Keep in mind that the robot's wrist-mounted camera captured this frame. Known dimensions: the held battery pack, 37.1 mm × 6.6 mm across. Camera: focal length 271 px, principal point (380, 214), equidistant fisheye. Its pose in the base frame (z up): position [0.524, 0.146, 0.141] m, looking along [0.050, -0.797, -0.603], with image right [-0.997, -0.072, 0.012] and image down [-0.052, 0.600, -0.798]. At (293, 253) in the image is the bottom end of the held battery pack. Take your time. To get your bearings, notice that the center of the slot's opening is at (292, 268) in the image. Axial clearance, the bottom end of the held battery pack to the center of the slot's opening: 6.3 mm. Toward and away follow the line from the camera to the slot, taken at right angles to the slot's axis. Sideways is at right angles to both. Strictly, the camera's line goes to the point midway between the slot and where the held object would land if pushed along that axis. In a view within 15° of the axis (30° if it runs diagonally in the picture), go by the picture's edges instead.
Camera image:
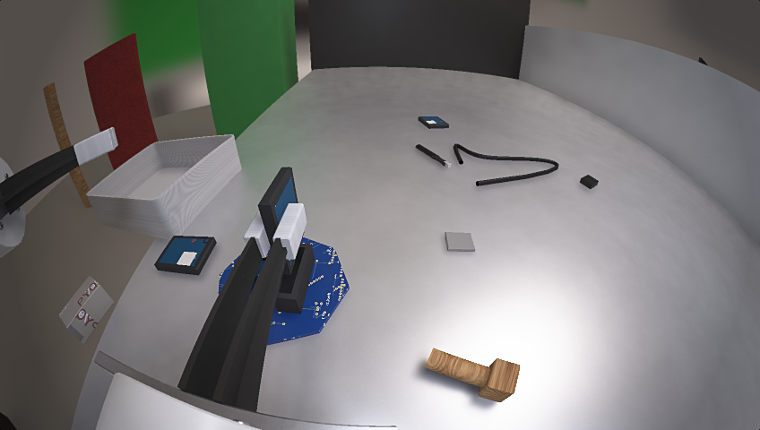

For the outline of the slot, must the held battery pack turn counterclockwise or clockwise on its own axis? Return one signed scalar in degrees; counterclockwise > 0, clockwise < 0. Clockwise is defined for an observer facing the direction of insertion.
-1
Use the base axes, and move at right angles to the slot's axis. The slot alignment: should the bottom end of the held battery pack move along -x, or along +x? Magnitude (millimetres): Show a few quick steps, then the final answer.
Move right ≈ -3.2 mm, along [-0.87, -0.49, 0.00]
Move farther from the camera ≈ -6.5 mm, along [0.49, -0.87, 0.00]
x: -3.2 × -0.87 + -6.5 × 0.49 = -0.4 mm
So: 0.4 mm -x
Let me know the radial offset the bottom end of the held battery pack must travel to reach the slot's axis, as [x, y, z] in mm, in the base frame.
[-0.5, 7.3, 0.0]
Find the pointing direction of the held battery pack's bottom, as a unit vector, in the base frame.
[0.00, 0.00, -1.00]
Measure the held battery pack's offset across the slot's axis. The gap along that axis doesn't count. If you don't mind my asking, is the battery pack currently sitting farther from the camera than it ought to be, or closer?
farther
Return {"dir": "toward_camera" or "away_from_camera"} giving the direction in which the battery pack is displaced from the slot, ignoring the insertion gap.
{"dir": "away_from_camera"}
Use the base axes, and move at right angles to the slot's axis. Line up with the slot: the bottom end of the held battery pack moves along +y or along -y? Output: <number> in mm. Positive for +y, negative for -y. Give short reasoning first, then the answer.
Move right ≈ -3.2 mm, along [-0.87, -0.49, 0.00]
Move farther from the camera ≈ -6.5 mm, along [0.49, -0.87, 0.00]
y: -3.2 × -0.49 + -6.5 × -0.87 = 7.2 mm
So: +7.2
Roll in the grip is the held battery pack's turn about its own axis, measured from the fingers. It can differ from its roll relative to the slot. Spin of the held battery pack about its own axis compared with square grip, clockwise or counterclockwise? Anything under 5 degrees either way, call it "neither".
neither
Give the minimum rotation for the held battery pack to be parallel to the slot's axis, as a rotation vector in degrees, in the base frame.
[0, 0, 0]
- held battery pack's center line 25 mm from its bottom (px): (284, 221)
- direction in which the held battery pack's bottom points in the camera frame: [-0.01, 0.80, 0.60]
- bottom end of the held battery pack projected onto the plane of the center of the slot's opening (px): (295, 260)
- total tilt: 0 degrees
